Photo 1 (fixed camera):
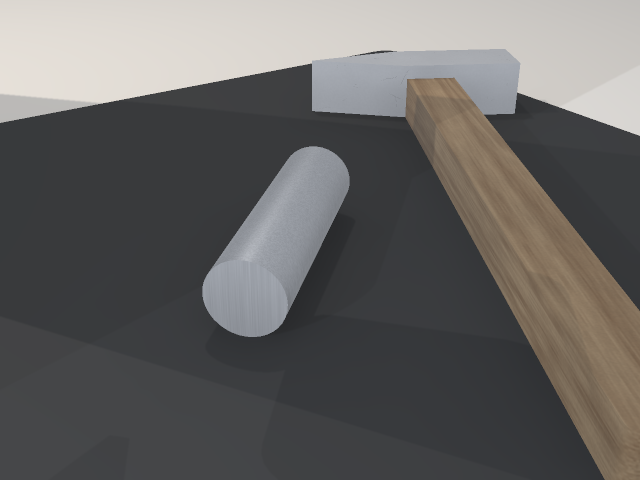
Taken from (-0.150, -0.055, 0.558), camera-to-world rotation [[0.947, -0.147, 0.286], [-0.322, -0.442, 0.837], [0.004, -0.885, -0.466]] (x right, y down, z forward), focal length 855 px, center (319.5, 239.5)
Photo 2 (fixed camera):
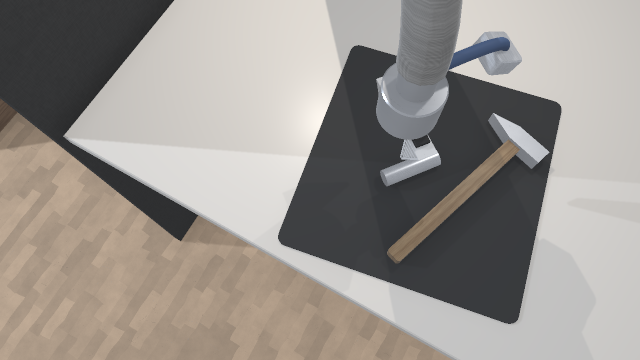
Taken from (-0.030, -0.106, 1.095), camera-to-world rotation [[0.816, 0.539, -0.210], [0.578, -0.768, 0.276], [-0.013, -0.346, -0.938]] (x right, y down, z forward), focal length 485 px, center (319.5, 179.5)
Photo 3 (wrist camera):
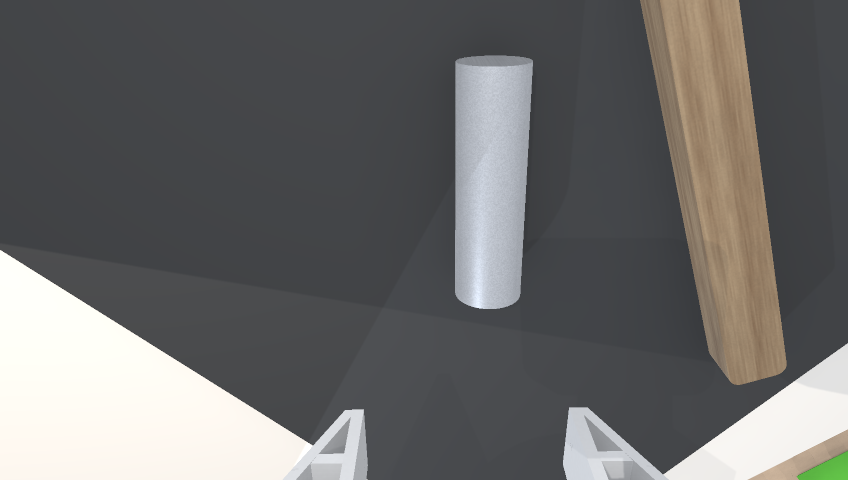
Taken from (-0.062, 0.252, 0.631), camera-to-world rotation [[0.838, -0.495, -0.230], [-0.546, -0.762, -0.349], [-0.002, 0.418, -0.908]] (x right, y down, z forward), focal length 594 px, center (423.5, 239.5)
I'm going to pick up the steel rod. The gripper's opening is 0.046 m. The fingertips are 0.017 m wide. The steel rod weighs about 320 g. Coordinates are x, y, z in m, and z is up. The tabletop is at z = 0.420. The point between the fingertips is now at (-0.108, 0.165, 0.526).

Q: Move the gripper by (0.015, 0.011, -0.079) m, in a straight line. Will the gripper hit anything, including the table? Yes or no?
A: No

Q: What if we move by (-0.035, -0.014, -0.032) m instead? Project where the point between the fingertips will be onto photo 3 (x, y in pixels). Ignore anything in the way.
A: (384, 441)

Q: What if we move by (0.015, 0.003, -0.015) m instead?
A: (506, 358)
